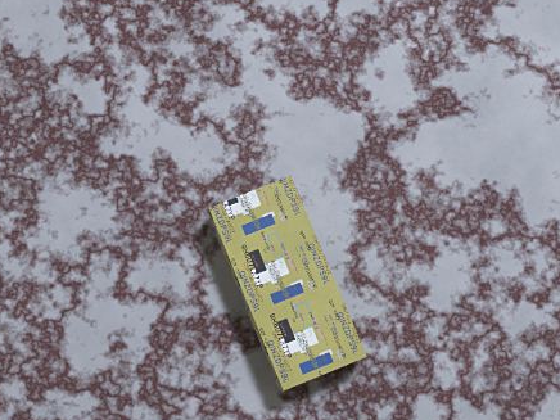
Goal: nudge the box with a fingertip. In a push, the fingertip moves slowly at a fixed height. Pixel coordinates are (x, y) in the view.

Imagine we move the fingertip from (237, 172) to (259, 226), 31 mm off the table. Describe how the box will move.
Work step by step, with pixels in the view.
In the view, it goes mostly down.
The center of mass is at (285, 284).
The push's line passes through the center of mass.
Pushing down, through the center of mass, slides it with almost no turn.
Answer: It slides along with almost no turn.
